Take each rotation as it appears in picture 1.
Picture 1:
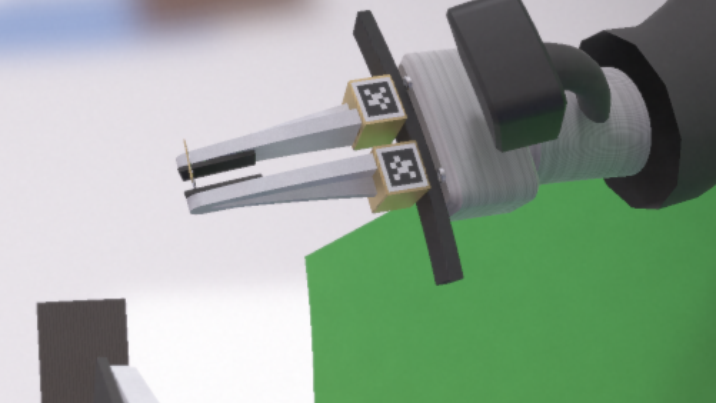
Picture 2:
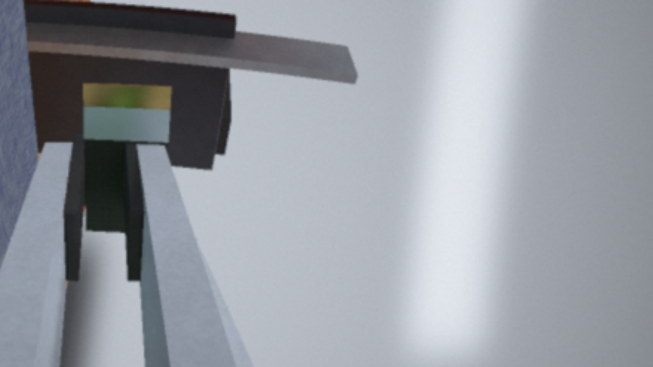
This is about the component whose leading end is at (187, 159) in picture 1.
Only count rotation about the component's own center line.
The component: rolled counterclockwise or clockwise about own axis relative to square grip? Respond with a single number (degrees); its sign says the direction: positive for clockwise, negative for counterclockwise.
5
